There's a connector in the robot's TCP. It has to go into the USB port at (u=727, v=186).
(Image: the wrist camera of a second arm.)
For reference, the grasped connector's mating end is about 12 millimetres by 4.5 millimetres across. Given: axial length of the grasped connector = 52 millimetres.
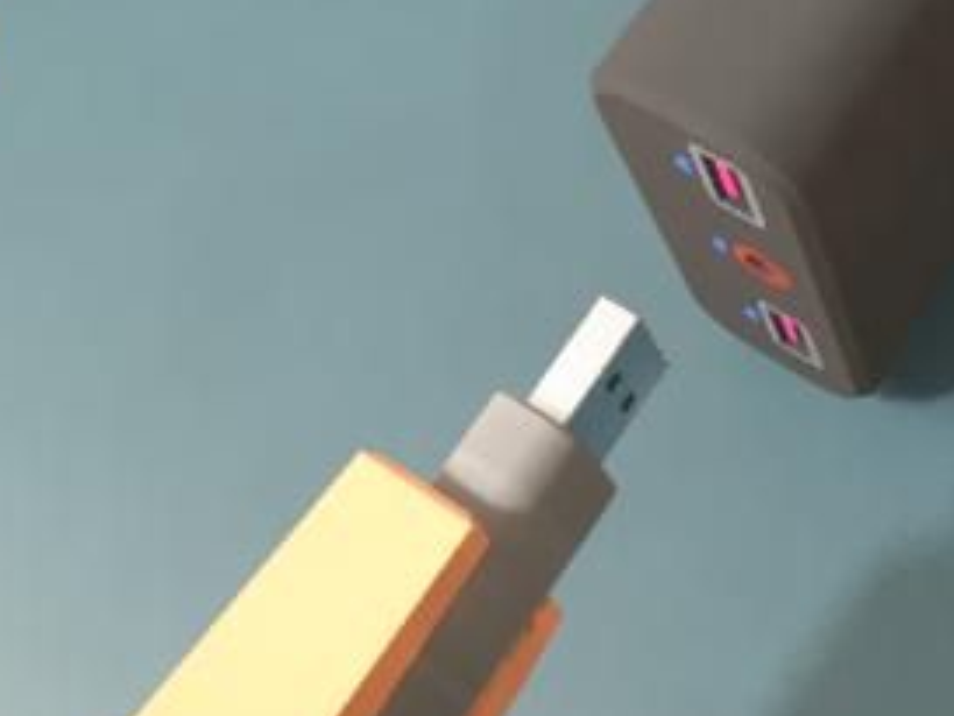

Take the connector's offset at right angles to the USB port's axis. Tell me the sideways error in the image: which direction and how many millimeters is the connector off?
Right, 1 mm
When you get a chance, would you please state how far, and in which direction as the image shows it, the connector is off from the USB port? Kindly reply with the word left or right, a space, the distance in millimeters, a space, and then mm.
right 1 mm
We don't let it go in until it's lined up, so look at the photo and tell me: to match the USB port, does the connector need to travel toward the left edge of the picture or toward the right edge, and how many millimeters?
Toward the left edge, 1 mm
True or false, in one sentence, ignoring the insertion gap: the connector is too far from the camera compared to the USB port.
False, it is not too far from the camera.
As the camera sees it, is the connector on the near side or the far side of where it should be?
the near side
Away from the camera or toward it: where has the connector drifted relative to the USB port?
Toward it
